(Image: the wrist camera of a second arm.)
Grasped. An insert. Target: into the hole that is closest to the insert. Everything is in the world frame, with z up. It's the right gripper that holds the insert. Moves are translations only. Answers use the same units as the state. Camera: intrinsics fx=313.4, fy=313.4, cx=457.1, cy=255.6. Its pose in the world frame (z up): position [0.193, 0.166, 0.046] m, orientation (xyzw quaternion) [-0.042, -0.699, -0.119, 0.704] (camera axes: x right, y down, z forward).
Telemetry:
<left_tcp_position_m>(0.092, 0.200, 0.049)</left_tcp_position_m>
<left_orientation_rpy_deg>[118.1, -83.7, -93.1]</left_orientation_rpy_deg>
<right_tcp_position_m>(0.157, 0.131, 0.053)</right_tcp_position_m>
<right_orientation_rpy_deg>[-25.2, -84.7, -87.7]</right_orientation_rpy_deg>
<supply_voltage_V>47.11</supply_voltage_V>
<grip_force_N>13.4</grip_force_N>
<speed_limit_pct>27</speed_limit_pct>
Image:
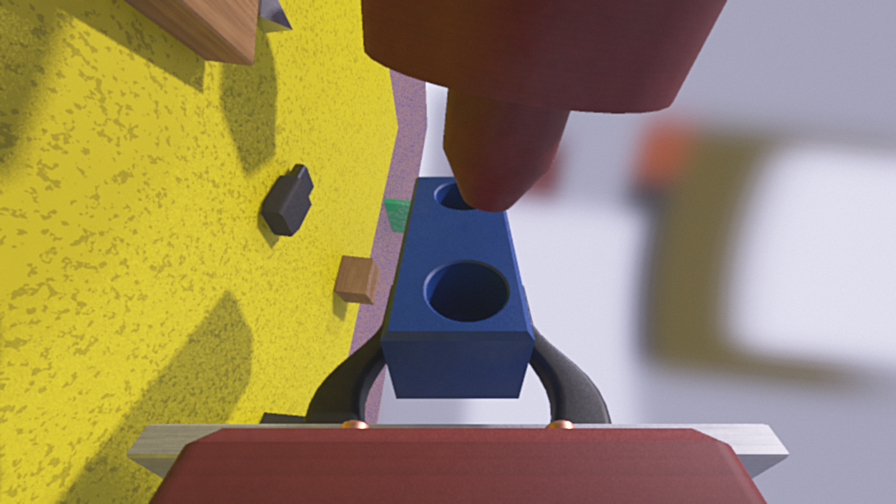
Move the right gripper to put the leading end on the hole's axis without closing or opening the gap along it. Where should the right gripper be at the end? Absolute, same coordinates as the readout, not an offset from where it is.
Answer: (0.157, 0.131, 0.049)
